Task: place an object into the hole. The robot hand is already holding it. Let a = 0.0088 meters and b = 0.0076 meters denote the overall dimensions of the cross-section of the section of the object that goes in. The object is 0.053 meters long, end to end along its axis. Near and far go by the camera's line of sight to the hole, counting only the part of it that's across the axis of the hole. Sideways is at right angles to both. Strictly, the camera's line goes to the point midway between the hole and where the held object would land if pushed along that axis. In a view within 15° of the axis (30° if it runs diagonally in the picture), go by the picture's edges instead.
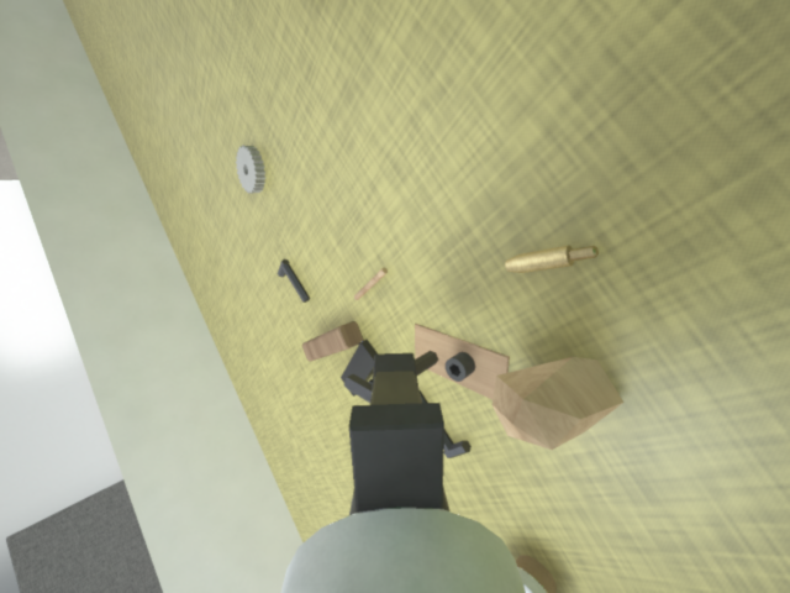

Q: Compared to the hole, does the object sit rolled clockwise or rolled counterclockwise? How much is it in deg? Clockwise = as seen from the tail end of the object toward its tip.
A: Unclear from this view: somewhere between 17° clockwise and 13° counterclockwise. I'd look again from closer, or from another side.
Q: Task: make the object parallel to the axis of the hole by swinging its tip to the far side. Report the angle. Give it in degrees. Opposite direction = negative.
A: 0
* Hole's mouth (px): x=454, y=370
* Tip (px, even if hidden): x=433, y=356
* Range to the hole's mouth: 21.9 cm
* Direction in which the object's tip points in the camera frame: [0.69, -0.26, 0.67]
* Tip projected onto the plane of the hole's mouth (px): x=449, y=347
